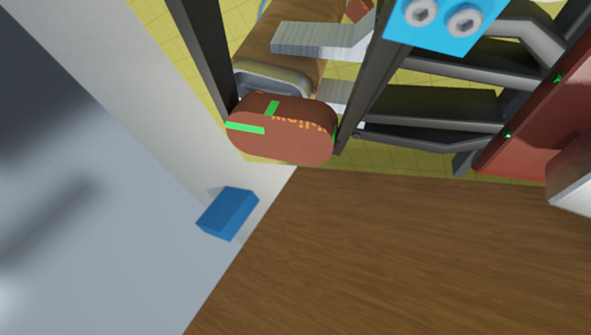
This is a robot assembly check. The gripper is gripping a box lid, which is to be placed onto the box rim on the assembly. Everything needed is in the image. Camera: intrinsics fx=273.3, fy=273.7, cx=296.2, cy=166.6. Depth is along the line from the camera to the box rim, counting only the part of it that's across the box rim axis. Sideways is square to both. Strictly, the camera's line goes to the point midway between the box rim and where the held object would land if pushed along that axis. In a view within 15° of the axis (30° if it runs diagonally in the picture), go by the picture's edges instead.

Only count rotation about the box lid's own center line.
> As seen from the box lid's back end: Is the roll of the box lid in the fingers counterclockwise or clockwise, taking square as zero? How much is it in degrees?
Counterclockwise, 7°
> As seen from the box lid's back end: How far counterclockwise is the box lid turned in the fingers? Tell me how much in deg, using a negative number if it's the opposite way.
7
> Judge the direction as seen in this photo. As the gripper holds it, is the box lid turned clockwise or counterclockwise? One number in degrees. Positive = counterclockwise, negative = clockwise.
7
